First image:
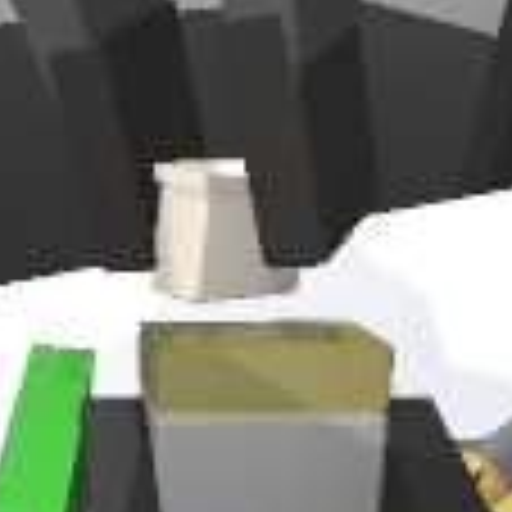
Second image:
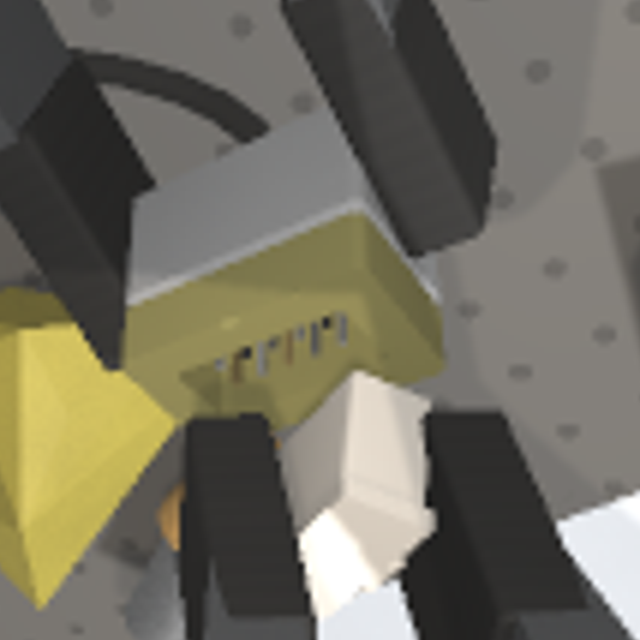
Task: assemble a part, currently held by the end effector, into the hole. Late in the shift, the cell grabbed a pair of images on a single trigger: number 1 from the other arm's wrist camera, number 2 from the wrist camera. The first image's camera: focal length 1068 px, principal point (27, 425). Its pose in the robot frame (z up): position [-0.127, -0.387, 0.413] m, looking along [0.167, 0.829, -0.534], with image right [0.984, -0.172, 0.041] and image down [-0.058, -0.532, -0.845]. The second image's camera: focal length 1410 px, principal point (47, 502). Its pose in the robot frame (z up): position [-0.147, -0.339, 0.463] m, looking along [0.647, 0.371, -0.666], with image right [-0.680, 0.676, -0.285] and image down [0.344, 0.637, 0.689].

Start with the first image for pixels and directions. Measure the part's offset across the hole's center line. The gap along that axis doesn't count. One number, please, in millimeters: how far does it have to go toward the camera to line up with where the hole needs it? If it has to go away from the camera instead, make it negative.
+7 mm
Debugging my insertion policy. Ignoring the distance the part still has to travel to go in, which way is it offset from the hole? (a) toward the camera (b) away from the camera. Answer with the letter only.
b
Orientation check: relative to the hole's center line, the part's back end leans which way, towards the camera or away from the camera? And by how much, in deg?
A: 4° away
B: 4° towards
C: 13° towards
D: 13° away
B
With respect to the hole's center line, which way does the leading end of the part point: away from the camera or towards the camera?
away
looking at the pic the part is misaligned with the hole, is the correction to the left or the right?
to the right
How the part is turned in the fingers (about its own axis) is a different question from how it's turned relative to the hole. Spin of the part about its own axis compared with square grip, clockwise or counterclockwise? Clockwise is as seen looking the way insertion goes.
clockwise
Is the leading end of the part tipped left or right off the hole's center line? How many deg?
left, 5°
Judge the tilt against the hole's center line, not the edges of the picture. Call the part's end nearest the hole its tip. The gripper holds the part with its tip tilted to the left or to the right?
The tip is tilted to the left.
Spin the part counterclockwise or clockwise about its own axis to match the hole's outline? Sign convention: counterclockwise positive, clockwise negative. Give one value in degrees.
-32
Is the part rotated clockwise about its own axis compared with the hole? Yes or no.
no
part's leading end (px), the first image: (224, 290)
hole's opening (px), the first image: (260, 334)
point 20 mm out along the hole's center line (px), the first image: (269, 162)
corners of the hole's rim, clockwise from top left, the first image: (177, 328), (325, 326), (348, 341), (189, 343)
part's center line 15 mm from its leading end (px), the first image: (241, 168)
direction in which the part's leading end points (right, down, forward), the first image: [-0.07, 0.93, 0.36]
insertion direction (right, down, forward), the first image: [0.01, 0.96, 0.28]
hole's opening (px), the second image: (280, 368)
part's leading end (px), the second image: (346, 432)
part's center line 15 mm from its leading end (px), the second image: (332, 560)
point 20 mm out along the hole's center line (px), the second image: (280, 542)
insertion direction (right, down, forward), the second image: [0.09, -0.84, 0.54]
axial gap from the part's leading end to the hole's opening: 4 mm
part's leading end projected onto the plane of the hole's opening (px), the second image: (345, 399)
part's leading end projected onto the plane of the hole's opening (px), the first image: (222, 322)
